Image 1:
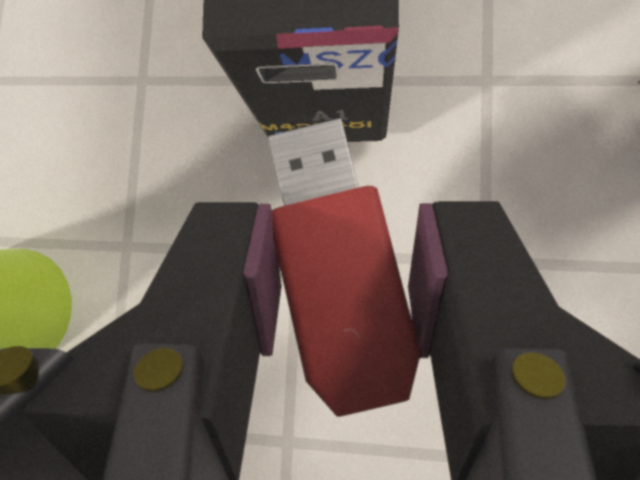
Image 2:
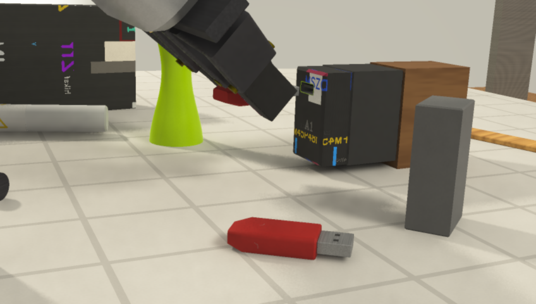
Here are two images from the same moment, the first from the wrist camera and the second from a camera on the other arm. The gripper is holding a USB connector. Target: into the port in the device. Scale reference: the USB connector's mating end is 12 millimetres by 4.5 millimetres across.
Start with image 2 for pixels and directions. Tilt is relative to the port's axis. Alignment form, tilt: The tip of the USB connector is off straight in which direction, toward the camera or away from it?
The tip is off straight by 14° away from the camera.
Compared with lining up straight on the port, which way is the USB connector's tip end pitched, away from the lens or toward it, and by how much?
Away from the lens, 14°
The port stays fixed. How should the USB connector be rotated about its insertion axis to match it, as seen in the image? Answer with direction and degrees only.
counterclockwise 3 degrees
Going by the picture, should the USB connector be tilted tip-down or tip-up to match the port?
tip-down
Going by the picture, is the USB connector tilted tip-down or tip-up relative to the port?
tip-up
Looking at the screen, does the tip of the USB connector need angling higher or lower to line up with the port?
Lower
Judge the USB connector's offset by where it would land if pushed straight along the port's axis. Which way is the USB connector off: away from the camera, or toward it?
toward
